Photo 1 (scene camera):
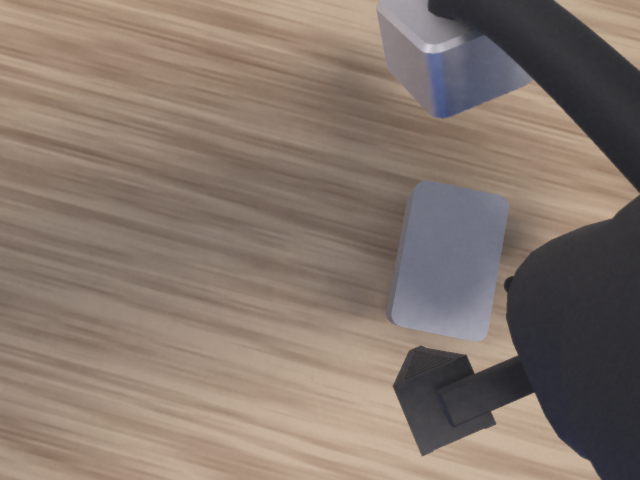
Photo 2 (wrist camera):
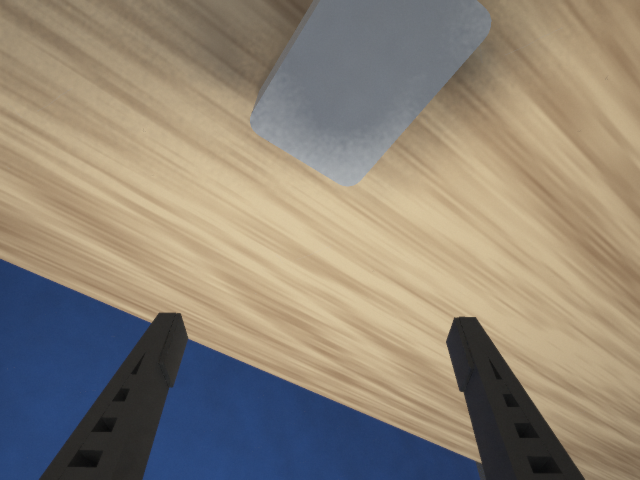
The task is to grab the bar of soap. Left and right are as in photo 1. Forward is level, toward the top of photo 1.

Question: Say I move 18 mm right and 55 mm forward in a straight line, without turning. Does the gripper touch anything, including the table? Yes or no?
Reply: No
